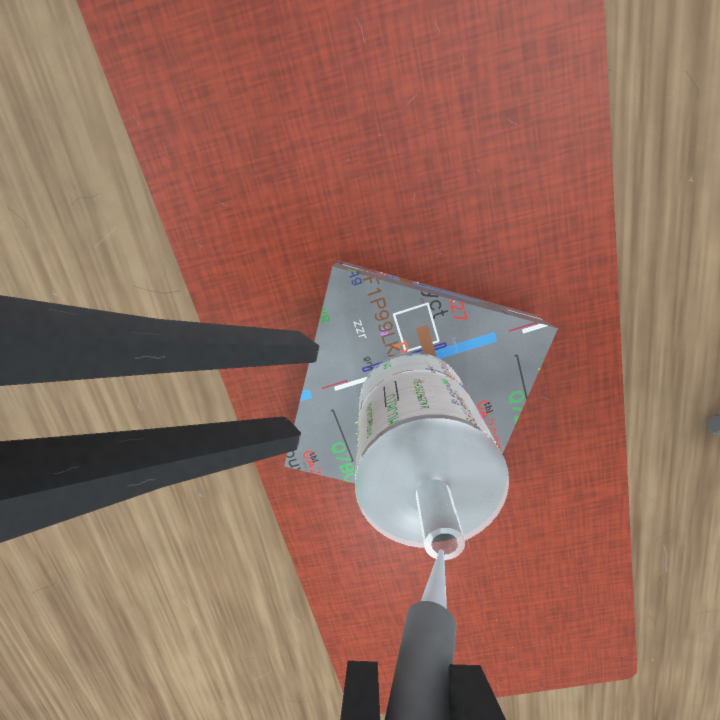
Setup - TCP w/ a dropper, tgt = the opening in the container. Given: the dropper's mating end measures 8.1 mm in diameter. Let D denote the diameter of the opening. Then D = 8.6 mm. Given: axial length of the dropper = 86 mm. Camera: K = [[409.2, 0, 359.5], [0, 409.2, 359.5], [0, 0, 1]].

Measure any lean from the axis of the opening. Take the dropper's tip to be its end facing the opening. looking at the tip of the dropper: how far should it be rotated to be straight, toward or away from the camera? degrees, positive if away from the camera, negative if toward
-5°
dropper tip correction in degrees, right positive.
-15
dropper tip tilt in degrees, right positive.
15
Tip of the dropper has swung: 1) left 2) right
2
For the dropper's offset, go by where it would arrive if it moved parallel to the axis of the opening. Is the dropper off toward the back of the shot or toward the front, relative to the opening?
Toward the back
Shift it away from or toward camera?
Toward
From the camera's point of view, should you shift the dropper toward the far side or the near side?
The near side
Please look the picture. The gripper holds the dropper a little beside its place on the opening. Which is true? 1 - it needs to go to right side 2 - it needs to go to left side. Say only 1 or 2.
1
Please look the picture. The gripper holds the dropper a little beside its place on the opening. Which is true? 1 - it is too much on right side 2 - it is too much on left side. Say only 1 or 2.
2
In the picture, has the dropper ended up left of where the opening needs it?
Yes
